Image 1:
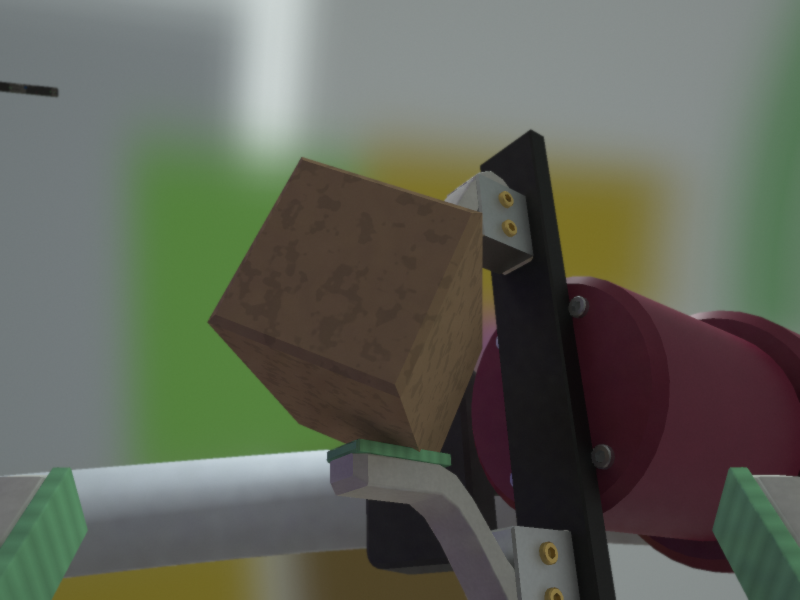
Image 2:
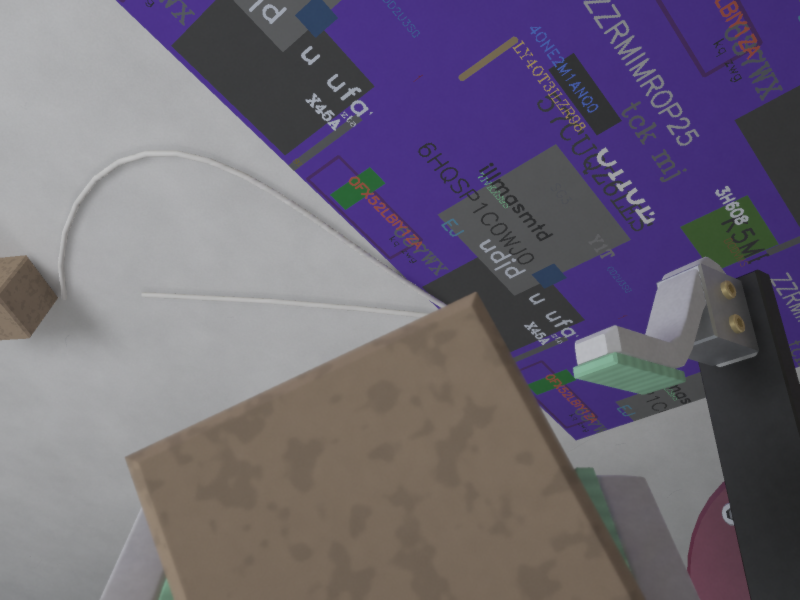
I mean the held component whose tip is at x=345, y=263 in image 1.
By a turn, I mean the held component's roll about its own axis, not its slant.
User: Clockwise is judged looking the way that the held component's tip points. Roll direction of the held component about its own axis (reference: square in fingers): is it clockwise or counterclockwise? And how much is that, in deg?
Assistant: 26° counterclockwise

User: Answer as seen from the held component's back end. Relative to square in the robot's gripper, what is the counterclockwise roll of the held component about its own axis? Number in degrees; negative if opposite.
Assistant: 26

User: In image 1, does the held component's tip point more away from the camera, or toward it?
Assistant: Toward
